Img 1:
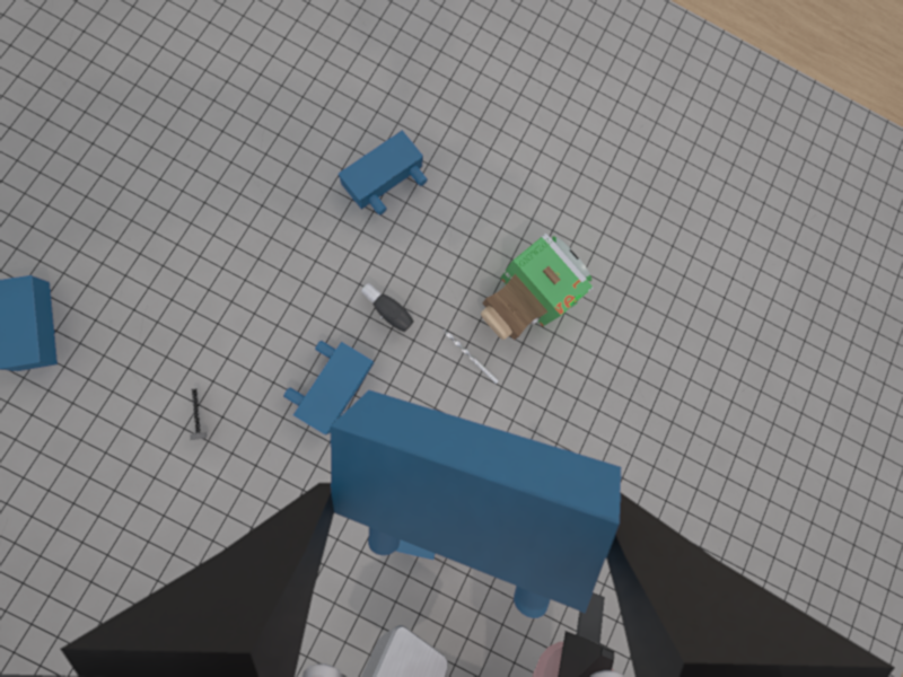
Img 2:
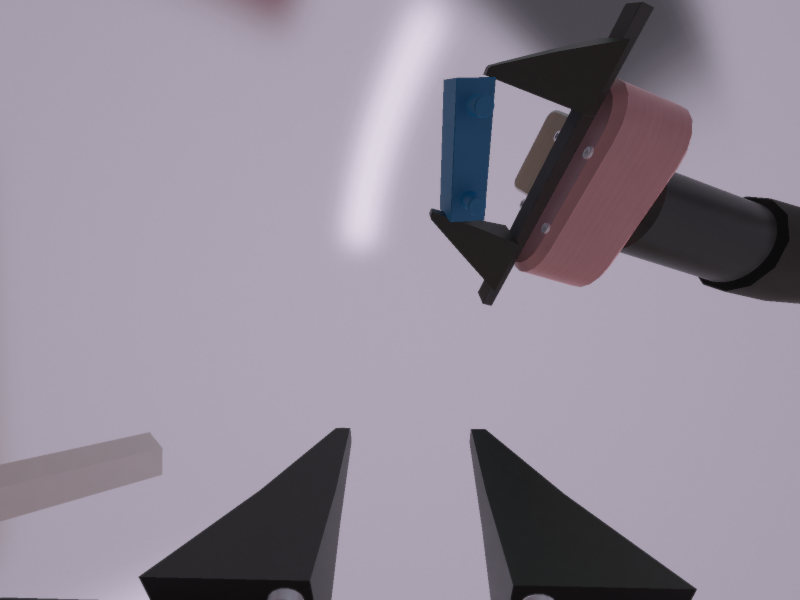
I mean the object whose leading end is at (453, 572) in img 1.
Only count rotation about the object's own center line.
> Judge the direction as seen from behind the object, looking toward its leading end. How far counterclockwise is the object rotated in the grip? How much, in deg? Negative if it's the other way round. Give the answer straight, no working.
-19
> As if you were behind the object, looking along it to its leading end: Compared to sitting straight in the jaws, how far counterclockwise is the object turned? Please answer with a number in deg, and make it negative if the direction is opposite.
-19
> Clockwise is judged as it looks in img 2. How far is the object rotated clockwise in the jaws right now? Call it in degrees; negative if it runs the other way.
-19
